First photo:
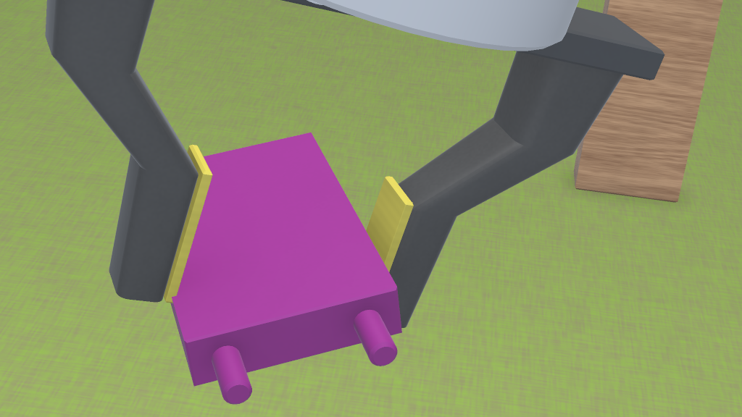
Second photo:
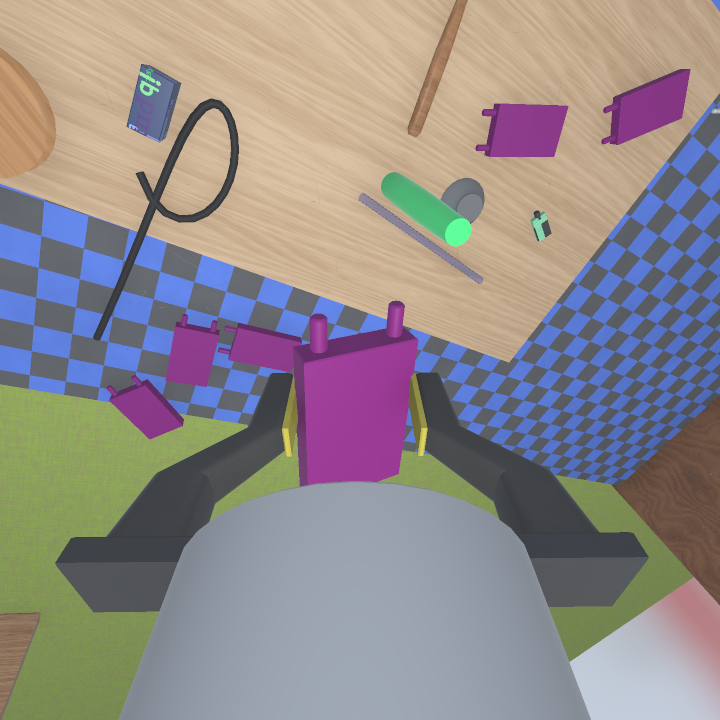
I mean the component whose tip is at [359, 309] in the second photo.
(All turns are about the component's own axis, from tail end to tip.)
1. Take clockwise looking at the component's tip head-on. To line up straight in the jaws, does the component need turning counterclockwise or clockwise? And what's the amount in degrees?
Clockwise, 25 degrees
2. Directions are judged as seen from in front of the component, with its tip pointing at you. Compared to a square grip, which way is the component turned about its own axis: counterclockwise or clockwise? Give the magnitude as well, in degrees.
Counterclockwise, 25 degrees
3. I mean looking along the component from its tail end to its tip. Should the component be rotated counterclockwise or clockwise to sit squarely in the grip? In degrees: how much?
Counterclockwise, 25 degrees
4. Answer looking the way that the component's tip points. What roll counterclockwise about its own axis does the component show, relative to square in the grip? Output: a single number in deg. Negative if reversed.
-25
